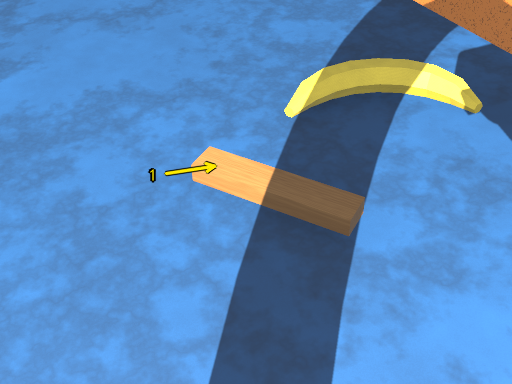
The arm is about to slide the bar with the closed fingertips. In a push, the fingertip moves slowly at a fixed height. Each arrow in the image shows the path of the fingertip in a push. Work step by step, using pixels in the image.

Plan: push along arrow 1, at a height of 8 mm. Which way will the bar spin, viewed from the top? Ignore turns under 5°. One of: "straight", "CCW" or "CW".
Center of mass: (274, 188)
Path: (166, 173) to (214, 166)
Looking along the push, its line passes 33 mm left of the center of mass.
Pushing on the left turns it clockwise.
Answer: CW
